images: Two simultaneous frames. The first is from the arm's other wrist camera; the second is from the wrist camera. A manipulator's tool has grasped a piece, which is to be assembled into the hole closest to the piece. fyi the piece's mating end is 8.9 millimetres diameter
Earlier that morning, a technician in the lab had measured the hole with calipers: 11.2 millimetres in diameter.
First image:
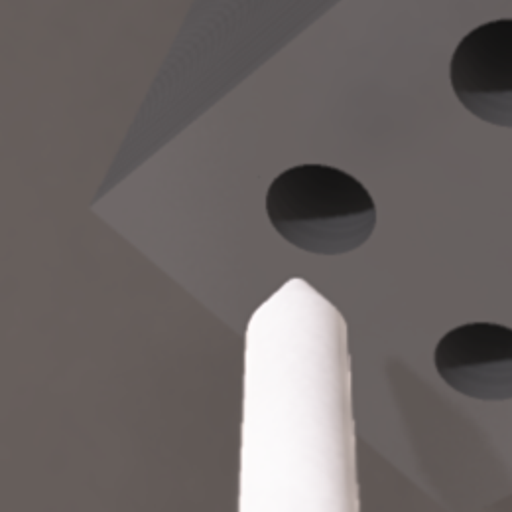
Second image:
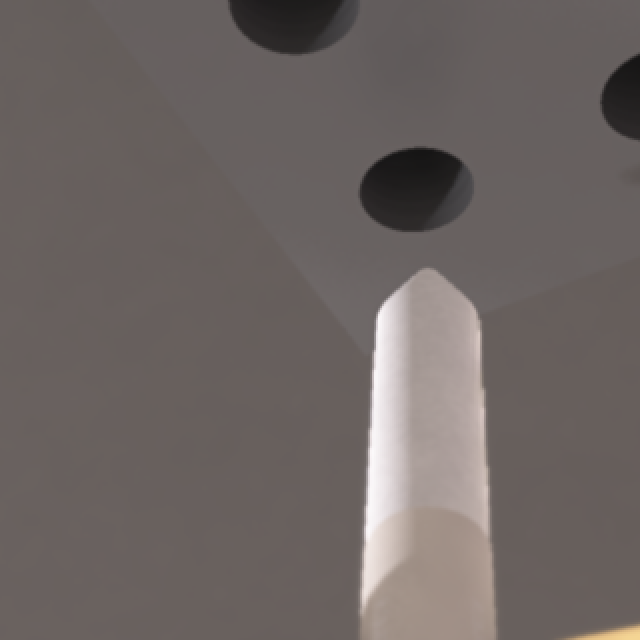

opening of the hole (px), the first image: (320, 210)
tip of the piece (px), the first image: (296, 289)
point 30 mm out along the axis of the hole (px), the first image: (250, 426)
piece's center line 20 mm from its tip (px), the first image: (298, 416)
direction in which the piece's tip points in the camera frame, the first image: [0.00, -0.56, 0.83]
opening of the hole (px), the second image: (416, 191)
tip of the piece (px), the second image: (427, 278)
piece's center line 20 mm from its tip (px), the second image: (427, 407)
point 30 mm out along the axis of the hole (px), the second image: (444, 435)
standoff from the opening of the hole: 11.9 mm
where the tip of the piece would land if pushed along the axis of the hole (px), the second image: (418, 189)
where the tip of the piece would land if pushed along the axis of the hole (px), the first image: (322, 211)

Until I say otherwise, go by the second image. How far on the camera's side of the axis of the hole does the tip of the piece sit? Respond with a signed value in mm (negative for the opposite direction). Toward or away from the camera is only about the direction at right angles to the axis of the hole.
0.1

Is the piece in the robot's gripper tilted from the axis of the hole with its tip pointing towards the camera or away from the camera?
away

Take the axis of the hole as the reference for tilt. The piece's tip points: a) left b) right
b

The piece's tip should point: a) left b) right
a

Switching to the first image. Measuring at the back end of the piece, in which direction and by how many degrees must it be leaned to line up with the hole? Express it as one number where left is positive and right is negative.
+10°

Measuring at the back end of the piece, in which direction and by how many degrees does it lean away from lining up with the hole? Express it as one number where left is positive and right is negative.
-10°

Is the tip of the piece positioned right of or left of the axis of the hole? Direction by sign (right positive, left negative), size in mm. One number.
0.2
